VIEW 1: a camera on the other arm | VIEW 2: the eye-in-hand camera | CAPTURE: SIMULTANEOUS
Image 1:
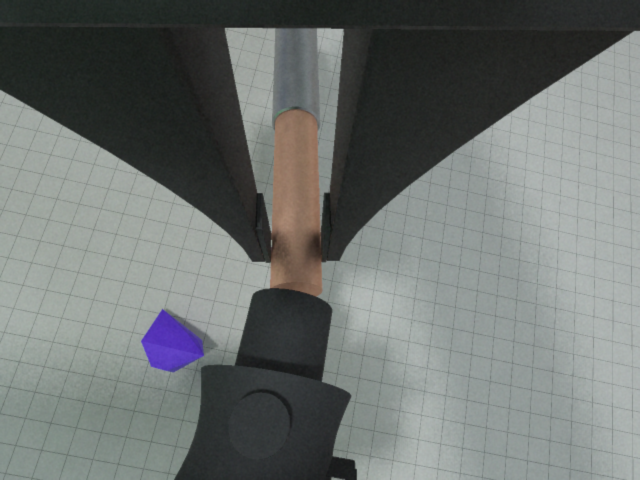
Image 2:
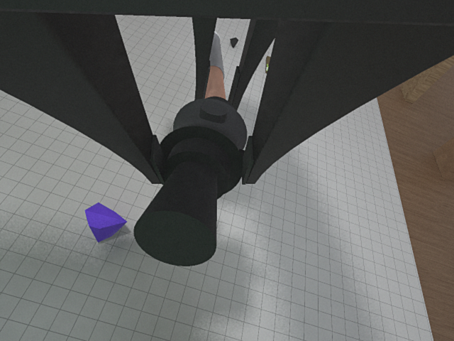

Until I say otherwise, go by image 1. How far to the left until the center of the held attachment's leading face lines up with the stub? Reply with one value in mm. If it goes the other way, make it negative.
-1
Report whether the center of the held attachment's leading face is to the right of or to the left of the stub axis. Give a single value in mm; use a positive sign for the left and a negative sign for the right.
1
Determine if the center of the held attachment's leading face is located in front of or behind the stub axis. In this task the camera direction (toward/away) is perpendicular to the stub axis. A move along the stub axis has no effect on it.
in front
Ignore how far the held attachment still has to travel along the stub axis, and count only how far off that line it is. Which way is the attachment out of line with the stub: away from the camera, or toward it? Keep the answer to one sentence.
It is out of line toward the camera.
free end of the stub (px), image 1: [296, 291]
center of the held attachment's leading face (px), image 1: [292, 303]
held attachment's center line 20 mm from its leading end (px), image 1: [278, 375]
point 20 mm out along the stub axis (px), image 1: [296, 357]
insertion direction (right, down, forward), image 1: [-0.03, -0.89, 0.45]
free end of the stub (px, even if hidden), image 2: [215, 119]
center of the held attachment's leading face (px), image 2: [216, 115]
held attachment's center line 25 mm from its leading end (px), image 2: [209, 136]
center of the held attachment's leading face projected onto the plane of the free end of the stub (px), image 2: [215, 109]
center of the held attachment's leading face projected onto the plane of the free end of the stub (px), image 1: [292, 283]
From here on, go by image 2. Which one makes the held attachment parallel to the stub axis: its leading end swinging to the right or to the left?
left
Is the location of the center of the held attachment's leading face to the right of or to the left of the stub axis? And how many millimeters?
1 mm right
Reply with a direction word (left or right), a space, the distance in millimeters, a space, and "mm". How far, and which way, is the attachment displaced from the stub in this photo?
right 1 mm
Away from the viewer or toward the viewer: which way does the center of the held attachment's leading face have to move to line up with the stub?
away
